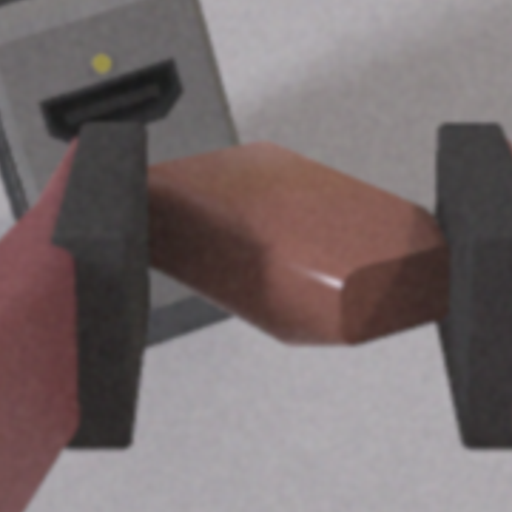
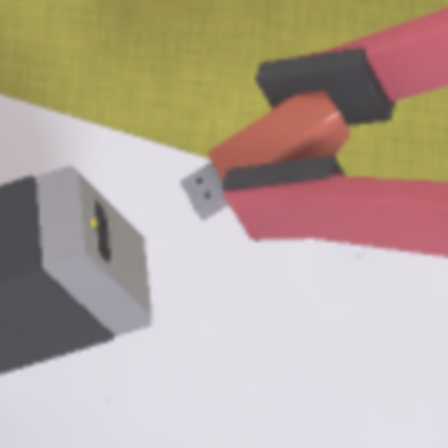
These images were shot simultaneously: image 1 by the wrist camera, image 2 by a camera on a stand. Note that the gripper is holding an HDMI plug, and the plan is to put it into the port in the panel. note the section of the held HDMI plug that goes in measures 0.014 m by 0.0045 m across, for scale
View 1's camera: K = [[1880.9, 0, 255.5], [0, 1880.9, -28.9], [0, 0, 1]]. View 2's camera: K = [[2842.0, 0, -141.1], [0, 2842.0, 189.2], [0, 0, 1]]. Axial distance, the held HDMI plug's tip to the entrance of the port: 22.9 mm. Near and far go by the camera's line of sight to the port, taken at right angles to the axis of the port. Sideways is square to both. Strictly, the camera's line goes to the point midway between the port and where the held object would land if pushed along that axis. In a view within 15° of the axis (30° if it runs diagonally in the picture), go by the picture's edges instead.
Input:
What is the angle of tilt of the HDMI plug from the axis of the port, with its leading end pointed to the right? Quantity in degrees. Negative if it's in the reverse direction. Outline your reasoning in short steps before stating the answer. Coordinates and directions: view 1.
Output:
Leading end at [158, 176]
30 mm back along its center line: [331, 262]
If it were straight, that would be at [224, 290]
The difference has a component of 108.0 px to the right
At about 11.27 px/mm, that's 108.0 / 11.27 = 9.6 mm
Its rear end leans asin(9.6 / 30) = 19° that way, so its leading end points to the left
Final answer: -19

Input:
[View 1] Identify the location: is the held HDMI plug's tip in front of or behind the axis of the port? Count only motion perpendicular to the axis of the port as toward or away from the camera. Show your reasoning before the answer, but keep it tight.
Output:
View 1: leading end at [158, 176], port at [114, 106]
View 2: leading end at [192, 204], port at [103, 232]
Let g be the gap along the axis, d the offset away from view 1's camera, and s the offset to the right in view 1
s ≈ 0.3 mm
In view 1 it looks 8.6 mm out along the axis: 0.34 g + 0.94 d = 8.6
In view 2 it looks 21.8 mm out along the axis: 0.94 g + 0.32 d + 0.12 s = 21.8
Solving: g = 22.9 mm, d = 0.9 mm
Final answer: Behind

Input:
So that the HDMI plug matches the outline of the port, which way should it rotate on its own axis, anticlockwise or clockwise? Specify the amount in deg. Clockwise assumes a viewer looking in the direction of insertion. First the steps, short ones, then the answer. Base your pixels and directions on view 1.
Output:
Across its leading end, its midline runs from [158, 155] to [159, 197]
Matched to the port, that would run from [153, 157] to [163, 195]
So it's rolled about 15° clockwise
Final answer: 15 degrees anticlockwise

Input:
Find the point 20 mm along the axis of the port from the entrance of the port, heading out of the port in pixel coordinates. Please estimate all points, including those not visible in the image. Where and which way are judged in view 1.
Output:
[147, 163]

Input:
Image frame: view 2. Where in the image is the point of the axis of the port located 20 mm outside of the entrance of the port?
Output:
[179, 208]

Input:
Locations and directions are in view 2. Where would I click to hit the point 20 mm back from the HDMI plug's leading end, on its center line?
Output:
[265, 157]

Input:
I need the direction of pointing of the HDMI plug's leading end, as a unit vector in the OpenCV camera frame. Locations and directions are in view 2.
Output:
[-0.83, 0.54, 0.16]

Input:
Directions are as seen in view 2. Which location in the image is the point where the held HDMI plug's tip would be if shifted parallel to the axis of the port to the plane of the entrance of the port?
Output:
[104, 232]

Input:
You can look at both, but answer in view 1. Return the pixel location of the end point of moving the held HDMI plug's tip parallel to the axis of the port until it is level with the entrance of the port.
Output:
[120, 110]

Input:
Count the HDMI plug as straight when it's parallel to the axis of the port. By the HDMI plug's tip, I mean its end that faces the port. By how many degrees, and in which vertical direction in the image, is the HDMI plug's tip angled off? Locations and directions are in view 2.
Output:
14° down
